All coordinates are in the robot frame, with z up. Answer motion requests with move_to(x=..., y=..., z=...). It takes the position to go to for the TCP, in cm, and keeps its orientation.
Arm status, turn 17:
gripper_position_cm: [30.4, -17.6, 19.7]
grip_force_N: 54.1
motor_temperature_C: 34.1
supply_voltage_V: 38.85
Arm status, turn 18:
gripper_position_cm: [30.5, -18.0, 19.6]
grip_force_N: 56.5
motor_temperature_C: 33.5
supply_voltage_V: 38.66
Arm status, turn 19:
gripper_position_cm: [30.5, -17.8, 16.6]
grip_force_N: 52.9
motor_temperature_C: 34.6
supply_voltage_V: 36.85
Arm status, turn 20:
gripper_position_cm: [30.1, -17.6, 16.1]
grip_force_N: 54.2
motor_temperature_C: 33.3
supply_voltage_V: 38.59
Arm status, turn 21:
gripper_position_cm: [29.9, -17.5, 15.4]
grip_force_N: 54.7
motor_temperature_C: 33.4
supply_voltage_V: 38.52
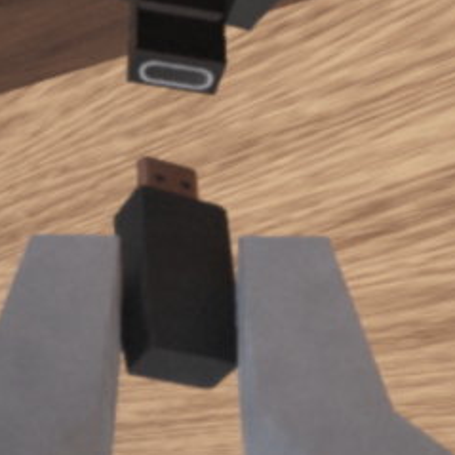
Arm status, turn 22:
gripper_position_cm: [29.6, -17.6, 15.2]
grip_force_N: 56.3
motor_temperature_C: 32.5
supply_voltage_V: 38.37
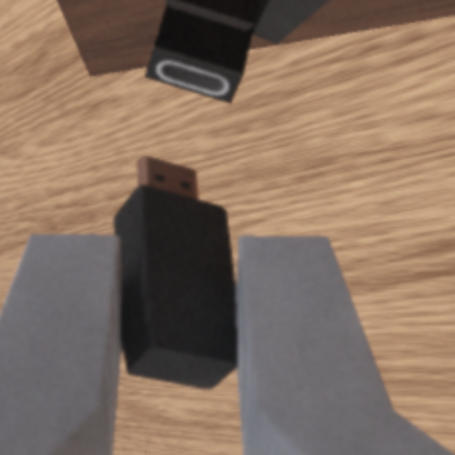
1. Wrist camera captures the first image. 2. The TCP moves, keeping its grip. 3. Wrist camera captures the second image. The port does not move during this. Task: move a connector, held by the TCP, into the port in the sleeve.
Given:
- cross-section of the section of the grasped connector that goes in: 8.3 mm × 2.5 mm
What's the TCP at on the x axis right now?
29.6 cm
